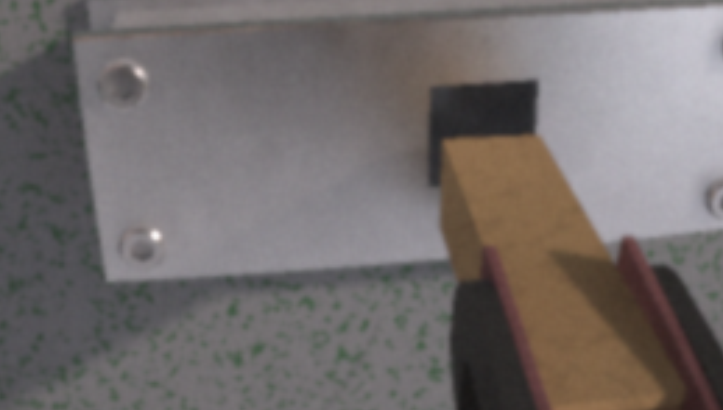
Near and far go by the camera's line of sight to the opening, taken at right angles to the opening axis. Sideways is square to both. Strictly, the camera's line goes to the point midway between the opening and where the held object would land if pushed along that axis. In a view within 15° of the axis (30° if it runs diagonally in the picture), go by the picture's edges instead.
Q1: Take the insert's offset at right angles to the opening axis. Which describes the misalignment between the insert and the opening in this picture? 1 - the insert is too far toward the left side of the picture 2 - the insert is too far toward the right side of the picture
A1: 1

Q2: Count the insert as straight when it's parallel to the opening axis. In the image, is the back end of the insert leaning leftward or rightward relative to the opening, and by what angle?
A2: Leftward, 2°

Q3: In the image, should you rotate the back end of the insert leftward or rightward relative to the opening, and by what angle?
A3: Rightward, 2°

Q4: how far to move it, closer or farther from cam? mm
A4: closer, 4.1 mm

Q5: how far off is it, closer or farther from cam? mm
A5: farther, 4.1 mm

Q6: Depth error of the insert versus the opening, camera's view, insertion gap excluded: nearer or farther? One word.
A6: farther
